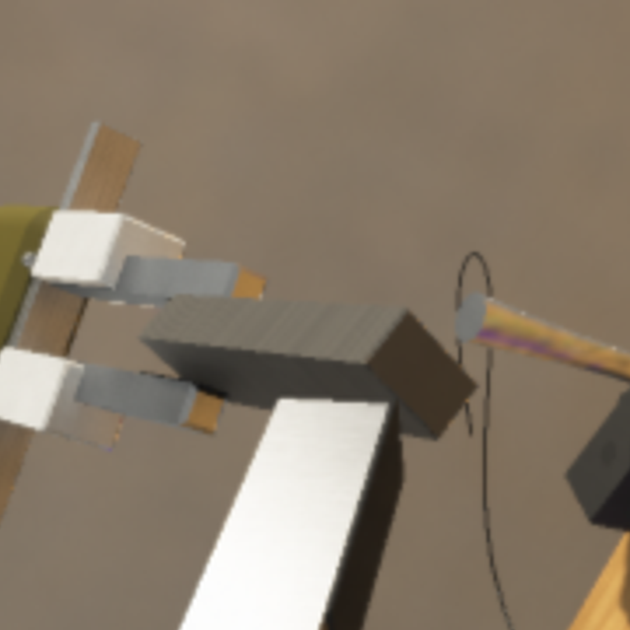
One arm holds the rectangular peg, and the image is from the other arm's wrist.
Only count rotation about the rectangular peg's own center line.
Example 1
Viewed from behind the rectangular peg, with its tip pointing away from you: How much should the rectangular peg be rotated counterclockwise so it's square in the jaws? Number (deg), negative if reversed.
-21.9
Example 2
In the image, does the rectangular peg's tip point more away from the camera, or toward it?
Toward
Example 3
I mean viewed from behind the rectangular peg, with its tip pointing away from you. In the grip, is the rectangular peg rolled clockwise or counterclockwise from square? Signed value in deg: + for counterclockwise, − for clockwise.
21.9
